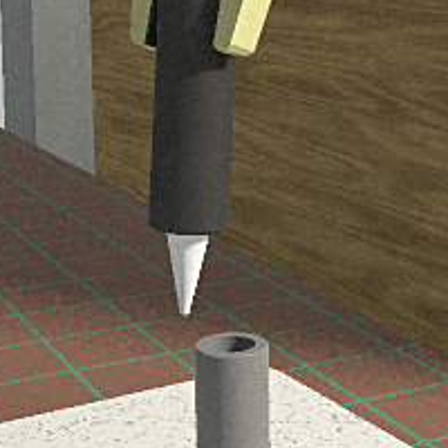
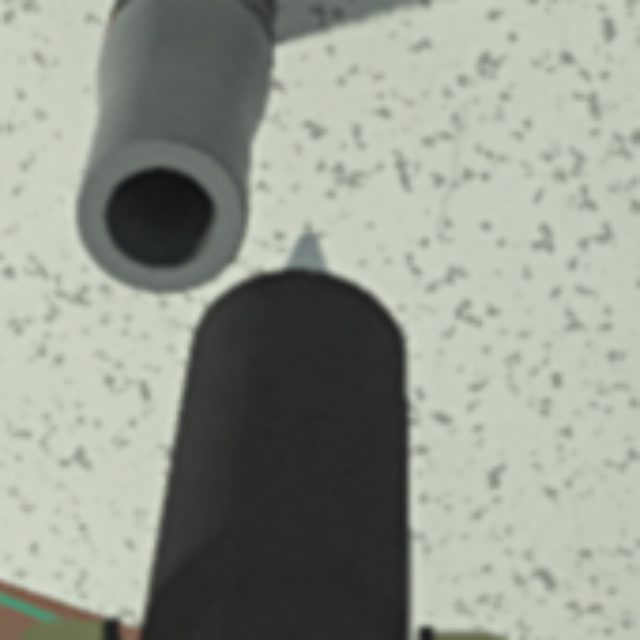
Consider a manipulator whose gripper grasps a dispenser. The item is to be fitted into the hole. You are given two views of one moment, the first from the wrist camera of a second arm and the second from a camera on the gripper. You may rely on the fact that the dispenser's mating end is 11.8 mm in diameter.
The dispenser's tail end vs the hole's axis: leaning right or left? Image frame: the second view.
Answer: left

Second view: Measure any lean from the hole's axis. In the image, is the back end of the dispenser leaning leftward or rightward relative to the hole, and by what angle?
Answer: Leftward, 2°

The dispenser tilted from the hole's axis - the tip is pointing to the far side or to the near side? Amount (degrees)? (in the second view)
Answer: 4° to the near side

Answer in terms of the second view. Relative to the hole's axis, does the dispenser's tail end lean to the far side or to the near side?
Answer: far side
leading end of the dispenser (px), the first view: (184, 313)
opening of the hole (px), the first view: (231, 344)
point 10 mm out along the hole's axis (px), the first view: (230, 306)
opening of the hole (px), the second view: (160, 218)
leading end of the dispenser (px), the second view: (307, 242)
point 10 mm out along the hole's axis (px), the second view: (154, 258)
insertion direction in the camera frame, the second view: [0.03, -0.33, 0.95]
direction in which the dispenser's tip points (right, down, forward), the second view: [0.07, -0.38, 0.92]
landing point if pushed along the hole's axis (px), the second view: (307, 222)
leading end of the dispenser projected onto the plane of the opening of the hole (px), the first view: (184, 332)

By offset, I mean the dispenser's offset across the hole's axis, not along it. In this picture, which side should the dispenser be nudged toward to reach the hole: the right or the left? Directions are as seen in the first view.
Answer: It should be nudged toward the right.
